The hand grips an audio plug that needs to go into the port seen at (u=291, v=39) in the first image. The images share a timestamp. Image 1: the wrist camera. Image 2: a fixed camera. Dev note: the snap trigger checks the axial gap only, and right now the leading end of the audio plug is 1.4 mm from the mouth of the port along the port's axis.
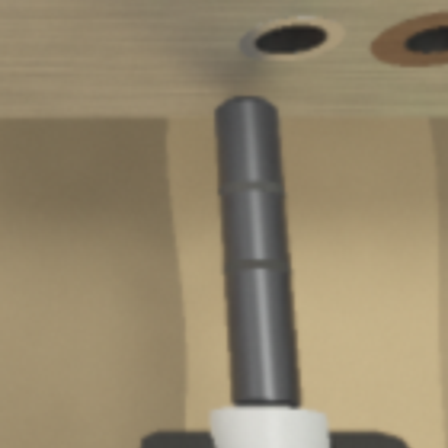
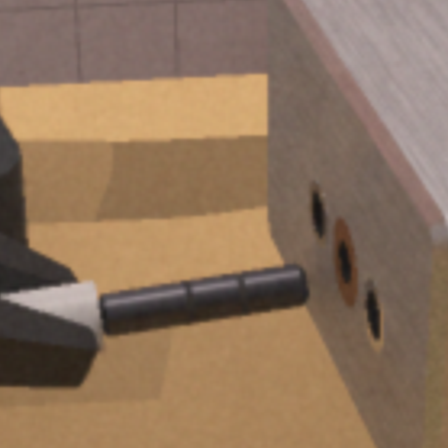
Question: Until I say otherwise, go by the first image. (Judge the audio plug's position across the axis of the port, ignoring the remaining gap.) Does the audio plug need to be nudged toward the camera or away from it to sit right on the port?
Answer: Toward it

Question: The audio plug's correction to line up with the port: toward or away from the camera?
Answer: Toward

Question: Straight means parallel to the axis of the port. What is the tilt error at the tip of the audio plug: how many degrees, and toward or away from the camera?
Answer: 3° toward the camera

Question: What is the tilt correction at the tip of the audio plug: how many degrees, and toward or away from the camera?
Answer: 3° away from the camera

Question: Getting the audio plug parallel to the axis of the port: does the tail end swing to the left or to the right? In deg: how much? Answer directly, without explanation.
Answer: 4 degrees right

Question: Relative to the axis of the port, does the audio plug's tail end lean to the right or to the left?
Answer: Left

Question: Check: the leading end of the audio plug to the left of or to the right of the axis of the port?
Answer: Left
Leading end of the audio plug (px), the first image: [245, 102]
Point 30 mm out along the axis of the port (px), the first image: [348, 368]
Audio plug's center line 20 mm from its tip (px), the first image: [259, 302]
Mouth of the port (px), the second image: [318, 214]
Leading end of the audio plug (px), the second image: [305, 283]
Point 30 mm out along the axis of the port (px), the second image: [107, 240]
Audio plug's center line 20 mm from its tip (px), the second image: [168, 305]
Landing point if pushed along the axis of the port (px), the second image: [315, 282]
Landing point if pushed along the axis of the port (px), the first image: [243, 90]
